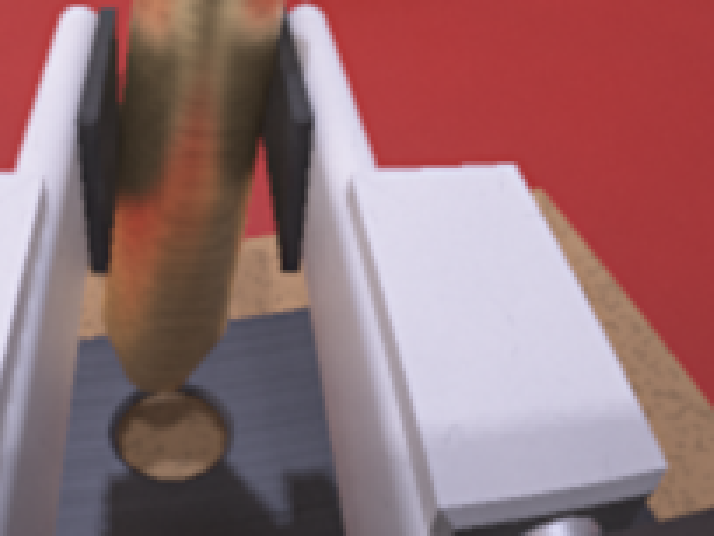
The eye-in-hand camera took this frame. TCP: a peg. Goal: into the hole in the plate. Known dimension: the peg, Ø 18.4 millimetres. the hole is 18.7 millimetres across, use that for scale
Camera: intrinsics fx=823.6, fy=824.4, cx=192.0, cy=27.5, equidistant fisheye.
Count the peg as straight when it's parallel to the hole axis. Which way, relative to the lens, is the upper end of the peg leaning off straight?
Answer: Away from the lens
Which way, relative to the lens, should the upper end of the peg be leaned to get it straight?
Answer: Toward the lens
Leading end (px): (156, 372)
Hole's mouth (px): (171, 430)
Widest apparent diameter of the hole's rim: 111 px
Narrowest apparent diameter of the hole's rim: 88 px
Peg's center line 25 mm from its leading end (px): (175, 238)
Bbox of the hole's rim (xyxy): [116, 387, 227, 475]
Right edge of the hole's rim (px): (227, 427)
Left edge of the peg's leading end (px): (124, 370)
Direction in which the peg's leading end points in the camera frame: [-0.13, 0.94, 0.30]
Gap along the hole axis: 17 mm
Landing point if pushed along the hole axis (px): (159, 434)
